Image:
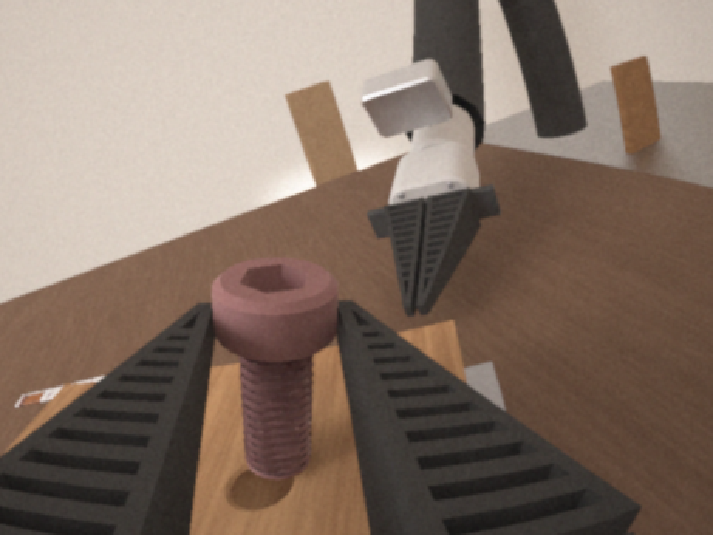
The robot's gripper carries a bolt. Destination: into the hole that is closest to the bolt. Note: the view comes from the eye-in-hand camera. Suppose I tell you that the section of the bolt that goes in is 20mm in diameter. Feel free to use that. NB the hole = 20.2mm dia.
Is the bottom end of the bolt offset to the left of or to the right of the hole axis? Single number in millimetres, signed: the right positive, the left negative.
7.9

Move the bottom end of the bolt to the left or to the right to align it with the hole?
Left

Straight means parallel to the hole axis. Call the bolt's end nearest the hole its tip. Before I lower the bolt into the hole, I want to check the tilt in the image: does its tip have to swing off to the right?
Yes

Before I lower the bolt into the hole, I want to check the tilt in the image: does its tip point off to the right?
No

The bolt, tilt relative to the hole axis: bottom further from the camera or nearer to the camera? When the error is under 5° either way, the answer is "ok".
Further

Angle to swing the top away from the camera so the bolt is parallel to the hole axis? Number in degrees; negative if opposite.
8

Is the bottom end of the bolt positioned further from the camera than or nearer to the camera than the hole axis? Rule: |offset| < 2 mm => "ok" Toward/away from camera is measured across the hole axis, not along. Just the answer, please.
Further
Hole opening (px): (261, 482)
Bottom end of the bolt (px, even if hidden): (278, 458)
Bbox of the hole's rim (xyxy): [229, 459, 293, 507]
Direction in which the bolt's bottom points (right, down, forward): [0.01, 0.96, 0.26]
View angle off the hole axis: 48°
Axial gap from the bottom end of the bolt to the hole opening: 3.0 mm
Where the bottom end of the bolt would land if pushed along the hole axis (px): (281, 465)
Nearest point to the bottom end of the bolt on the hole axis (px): (257, 476)
